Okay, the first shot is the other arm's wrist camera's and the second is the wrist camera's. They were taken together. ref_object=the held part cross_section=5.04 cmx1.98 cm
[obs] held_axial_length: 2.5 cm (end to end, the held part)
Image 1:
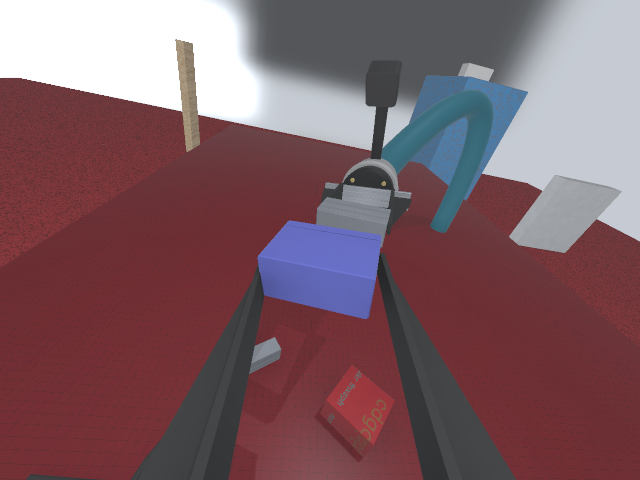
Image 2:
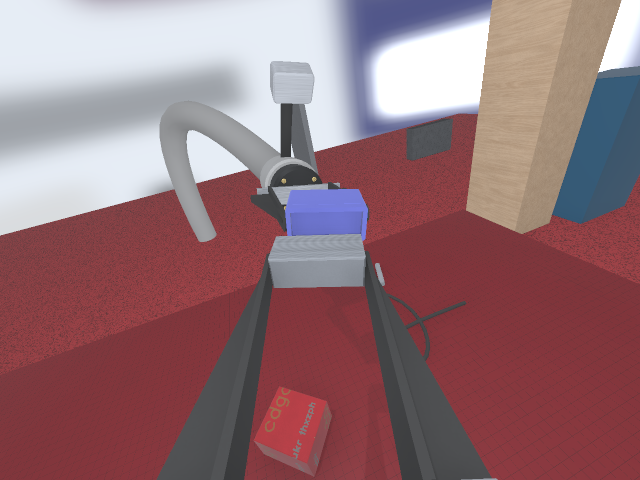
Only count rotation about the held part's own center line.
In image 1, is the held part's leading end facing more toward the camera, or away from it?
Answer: toward
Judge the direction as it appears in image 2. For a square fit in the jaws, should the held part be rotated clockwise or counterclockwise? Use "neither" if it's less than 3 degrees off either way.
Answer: neither
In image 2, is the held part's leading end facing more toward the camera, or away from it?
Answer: away
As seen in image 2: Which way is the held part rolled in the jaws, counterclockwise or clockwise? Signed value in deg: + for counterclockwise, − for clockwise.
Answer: +2.3
